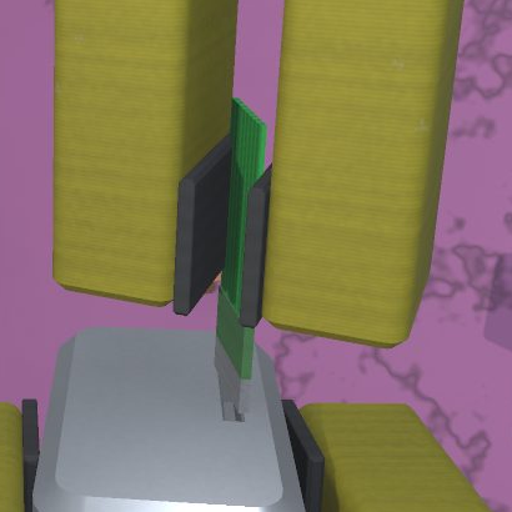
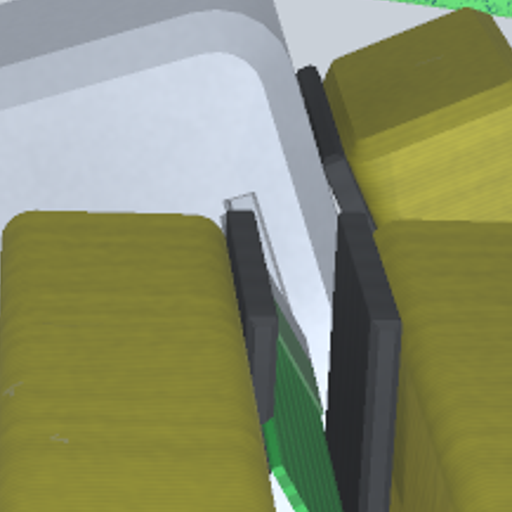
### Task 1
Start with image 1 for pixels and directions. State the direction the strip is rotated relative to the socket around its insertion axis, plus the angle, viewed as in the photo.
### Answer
counterclockwise, 11°
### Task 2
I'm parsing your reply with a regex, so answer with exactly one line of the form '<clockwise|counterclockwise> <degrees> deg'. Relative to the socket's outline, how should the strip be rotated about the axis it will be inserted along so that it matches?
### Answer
clockwise 11 deg
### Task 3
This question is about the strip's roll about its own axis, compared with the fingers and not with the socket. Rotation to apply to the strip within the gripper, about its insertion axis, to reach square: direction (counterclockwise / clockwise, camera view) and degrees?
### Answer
clockwise, 29°
